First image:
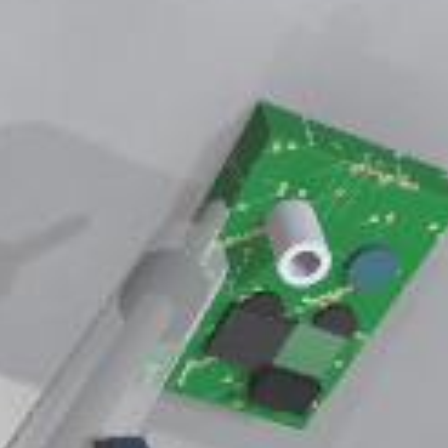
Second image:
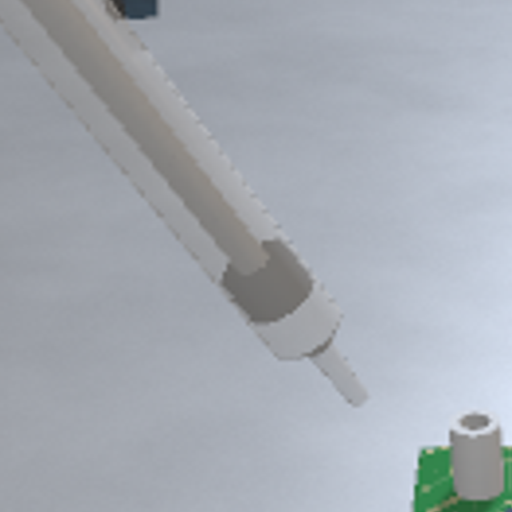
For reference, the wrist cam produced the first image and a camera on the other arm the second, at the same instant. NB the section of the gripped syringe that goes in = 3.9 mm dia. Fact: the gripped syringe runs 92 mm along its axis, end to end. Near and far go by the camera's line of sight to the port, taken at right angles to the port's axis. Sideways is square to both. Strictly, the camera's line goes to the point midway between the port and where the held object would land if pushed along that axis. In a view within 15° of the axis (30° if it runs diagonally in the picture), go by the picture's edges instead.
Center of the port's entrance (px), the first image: (304, 264)
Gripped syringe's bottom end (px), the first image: (218, 210)
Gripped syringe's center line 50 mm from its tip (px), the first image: (79, 427)
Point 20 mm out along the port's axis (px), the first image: (333, 350)
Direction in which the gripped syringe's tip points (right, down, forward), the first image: [0.40, -0.61, 0.68]
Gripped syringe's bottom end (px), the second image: (360, 399)
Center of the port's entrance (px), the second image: (474, 421)
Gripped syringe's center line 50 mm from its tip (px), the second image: (124, 98)
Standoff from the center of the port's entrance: 1.6 mm
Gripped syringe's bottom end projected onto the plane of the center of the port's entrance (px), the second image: (361, 408)
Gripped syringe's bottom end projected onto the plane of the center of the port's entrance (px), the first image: (216, 204)
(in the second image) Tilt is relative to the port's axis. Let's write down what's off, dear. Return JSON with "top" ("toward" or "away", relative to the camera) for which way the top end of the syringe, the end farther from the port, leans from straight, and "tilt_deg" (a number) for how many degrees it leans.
{"top": "toward", "tilt_deg": 6}
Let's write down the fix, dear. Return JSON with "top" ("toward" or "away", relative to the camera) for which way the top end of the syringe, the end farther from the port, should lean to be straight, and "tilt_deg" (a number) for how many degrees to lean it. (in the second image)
{"top": "away", "tilt_deg": 6}
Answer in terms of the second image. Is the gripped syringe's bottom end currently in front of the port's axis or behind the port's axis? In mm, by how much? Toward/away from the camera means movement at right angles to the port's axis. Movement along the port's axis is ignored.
Behind, 6.3 mm
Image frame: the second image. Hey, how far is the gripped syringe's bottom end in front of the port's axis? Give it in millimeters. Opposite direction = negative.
-6.3
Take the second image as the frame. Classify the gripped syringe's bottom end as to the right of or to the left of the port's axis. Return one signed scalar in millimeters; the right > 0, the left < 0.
-15.7
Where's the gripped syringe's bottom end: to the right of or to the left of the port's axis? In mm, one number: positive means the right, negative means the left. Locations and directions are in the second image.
-15.7
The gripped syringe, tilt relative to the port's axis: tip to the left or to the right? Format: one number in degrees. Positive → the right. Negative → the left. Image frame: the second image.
25
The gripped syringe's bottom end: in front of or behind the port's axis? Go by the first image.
In front
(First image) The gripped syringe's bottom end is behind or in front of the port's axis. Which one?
In front
